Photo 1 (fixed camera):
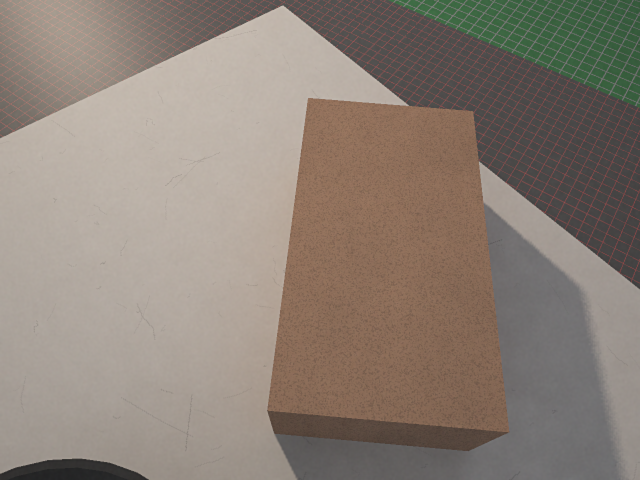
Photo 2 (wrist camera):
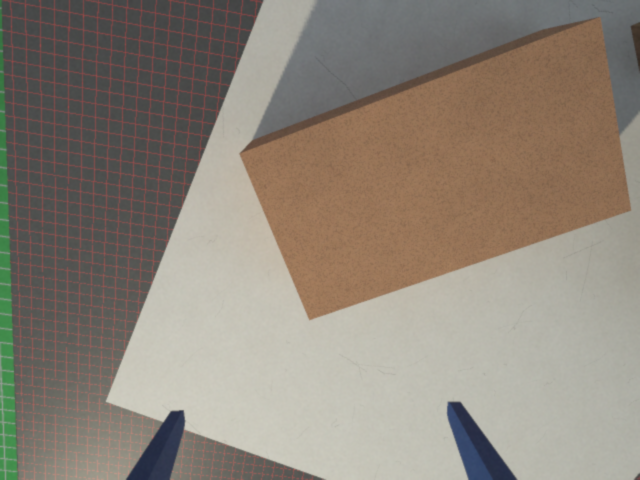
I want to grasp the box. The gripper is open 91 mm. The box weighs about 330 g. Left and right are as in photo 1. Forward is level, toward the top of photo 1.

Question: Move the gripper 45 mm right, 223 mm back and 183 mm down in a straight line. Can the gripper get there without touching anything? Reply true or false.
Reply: false
